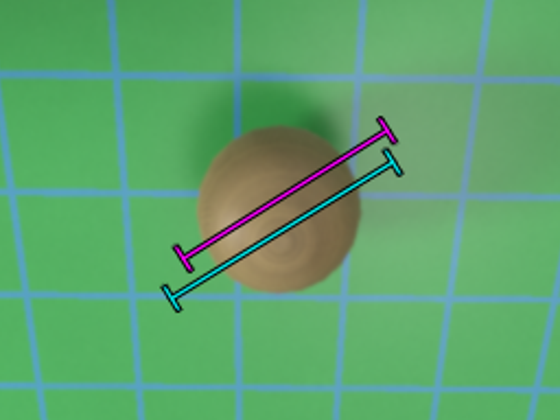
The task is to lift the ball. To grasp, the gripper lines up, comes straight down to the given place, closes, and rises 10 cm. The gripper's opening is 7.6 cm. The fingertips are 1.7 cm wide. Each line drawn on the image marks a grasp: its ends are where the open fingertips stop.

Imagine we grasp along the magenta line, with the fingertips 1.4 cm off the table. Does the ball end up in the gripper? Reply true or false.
true
